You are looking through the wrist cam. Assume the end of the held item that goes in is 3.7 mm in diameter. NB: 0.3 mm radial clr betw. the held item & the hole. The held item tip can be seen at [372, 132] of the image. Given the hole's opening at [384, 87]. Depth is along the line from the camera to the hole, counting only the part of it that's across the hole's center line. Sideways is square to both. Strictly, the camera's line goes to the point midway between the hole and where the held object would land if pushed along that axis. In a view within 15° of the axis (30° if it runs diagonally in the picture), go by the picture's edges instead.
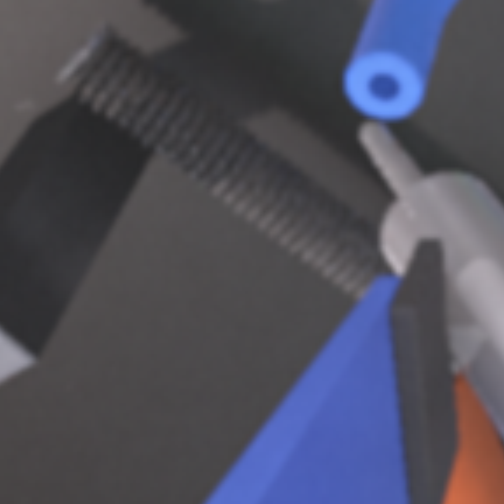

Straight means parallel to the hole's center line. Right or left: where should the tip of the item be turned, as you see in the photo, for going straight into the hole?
right
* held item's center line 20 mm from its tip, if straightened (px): [338, 234]
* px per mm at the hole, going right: 8.0
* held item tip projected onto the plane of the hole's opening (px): [389, 81]

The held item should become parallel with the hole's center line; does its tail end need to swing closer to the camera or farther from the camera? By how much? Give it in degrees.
13 deg farther

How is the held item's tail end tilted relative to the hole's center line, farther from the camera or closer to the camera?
closer

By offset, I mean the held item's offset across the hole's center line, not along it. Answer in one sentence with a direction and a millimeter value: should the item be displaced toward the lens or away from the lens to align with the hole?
It should be displaced 1.1 mm away from the lens.

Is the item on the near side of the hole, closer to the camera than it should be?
Yes
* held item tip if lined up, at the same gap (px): [366, 138]
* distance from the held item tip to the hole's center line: 1.2 mm
